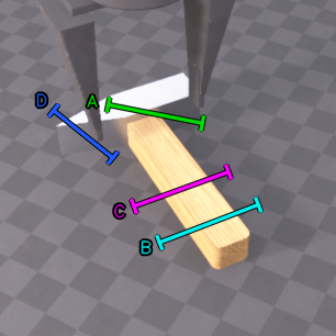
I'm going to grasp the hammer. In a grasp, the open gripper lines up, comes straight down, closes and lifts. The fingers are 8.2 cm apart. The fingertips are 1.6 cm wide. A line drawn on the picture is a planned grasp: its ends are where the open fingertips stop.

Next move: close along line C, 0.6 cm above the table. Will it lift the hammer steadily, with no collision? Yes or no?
No
